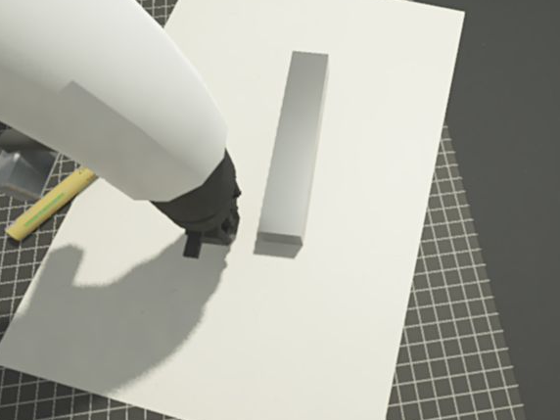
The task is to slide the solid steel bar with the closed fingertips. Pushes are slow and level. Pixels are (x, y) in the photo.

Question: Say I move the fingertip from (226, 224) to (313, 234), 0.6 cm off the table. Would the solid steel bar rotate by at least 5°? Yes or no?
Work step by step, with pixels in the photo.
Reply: In the photo, it goes mostly right.
The center of mass is at (297, 142). Projected to the push's height, it's at (298, 147).
The push's line passes below the center of mass.
Pushing right, below the center of mass, turns it counterclockwise.
Answer: Yes
